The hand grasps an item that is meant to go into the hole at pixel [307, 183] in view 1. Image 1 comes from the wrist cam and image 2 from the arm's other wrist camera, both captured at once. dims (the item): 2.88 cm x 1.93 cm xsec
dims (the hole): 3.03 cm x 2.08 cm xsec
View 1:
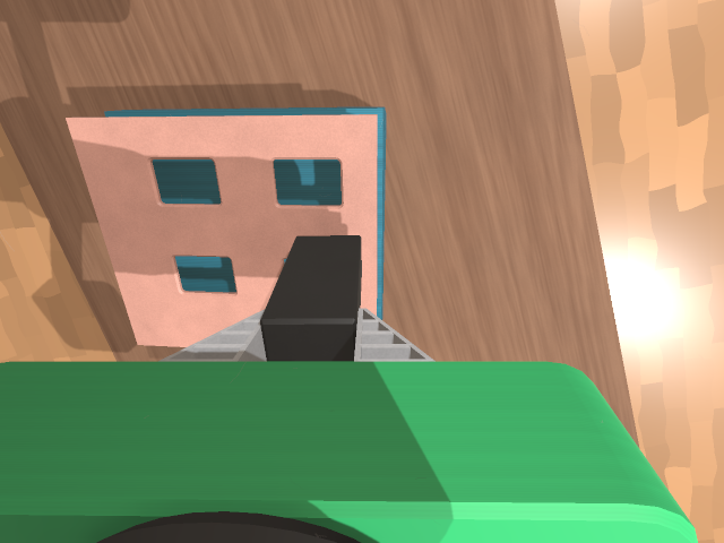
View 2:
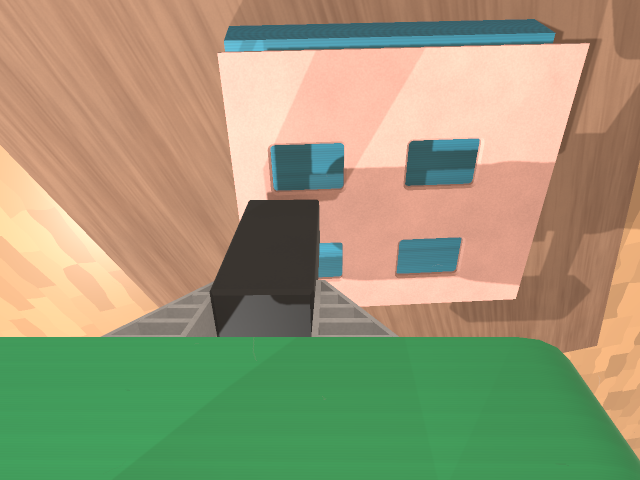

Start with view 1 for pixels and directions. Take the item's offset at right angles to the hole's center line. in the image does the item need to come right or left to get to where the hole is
left
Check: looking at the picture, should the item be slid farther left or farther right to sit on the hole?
Farther left
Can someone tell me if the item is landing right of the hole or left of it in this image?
It's landing right of it.
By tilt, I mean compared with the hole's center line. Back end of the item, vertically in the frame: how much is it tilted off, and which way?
2.9°, down
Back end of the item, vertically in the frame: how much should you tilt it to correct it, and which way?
2.9°, up
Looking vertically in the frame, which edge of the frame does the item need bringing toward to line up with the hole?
The top edge
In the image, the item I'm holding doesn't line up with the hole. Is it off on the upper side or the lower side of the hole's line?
lower
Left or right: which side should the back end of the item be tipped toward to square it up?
Left
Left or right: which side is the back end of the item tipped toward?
Right
